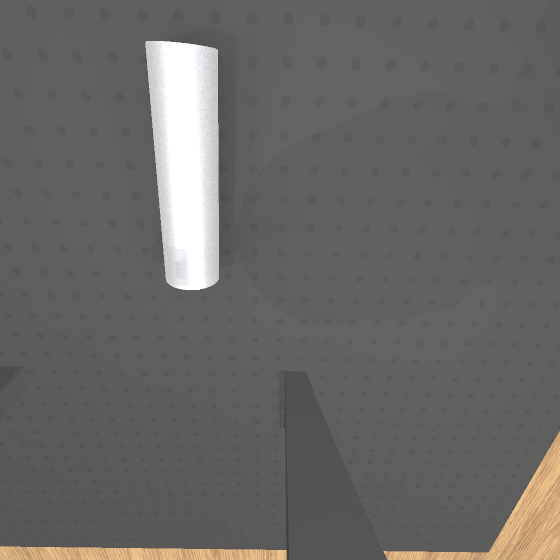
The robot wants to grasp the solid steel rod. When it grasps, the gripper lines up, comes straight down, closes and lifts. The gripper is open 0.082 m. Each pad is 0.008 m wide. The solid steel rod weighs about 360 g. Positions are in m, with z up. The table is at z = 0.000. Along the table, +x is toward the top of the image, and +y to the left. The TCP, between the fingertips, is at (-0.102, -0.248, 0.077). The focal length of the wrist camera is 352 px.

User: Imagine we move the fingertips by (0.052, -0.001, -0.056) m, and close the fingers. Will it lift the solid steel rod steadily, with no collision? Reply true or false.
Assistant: false

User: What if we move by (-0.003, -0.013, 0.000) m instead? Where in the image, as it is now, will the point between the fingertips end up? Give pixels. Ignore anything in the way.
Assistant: (195, 383)

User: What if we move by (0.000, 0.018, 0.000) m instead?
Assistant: (101, 375)

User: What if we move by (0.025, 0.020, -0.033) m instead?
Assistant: (120, 264)
